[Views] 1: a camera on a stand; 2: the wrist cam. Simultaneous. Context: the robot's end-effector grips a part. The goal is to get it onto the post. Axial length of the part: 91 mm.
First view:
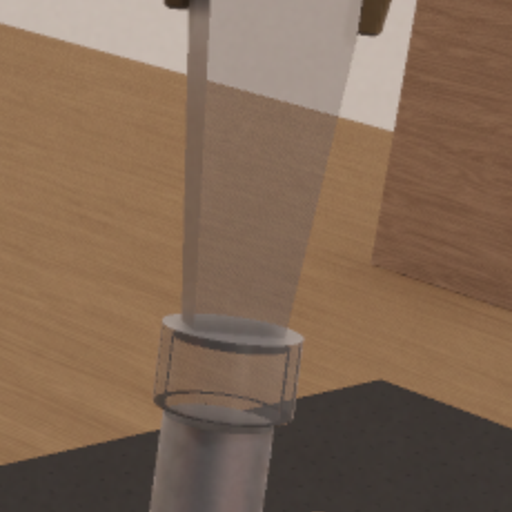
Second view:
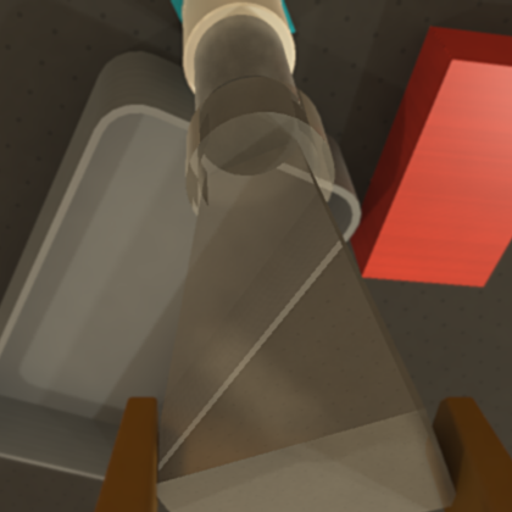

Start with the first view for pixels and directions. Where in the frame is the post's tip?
(218, 418)
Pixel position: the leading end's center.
(222, 408)
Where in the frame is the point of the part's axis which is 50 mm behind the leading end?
(253, 167)
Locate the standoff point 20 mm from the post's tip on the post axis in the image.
(231, 323)
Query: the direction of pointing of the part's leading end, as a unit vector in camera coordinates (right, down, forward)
[-0.12, 0.99, 0.07]
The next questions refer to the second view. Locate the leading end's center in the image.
(254, 143)
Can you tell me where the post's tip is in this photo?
(249, 128)
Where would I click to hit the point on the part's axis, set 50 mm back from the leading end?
(275, 286)
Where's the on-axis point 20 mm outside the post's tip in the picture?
(257, 174)
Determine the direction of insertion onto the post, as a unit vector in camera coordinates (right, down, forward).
[0.00, -0.66, 0.75]
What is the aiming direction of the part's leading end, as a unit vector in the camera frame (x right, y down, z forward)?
[0.01, -0.66, 0.75]
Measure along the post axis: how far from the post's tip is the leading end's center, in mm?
2.8 mm
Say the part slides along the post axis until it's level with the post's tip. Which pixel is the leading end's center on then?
(253, 137)
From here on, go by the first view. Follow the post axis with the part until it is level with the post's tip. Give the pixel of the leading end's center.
(220, 421)
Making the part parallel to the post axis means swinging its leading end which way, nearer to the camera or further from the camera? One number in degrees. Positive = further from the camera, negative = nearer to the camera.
0
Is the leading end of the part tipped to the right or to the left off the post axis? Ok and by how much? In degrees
0°
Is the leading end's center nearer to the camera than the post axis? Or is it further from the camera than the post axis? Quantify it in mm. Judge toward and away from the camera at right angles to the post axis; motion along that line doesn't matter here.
Nearer, 2.2 mm
